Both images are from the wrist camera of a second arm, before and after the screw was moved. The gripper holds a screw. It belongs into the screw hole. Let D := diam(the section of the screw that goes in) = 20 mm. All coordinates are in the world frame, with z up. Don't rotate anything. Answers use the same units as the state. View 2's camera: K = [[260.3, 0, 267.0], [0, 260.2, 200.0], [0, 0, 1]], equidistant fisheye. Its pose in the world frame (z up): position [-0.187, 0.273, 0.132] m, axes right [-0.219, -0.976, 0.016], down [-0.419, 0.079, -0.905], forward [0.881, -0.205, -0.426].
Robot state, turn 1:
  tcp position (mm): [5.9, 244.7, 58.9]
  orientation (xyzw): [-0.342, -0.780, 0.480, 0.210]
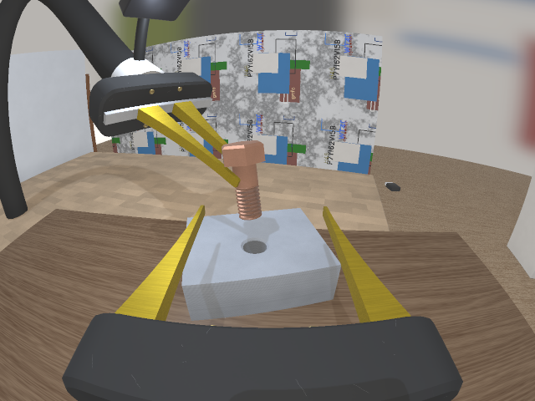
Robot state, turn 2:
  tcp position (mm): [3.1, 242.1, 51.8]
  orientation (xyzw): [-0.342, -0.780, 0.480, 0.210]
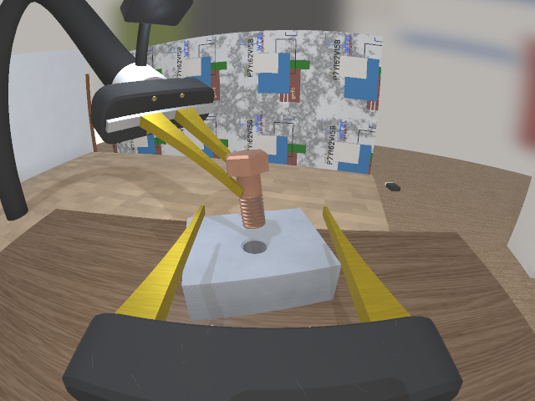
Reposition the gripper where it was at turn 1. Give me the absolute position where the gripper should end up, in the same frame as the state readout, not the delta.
[5.9, 244.7, 58.9]
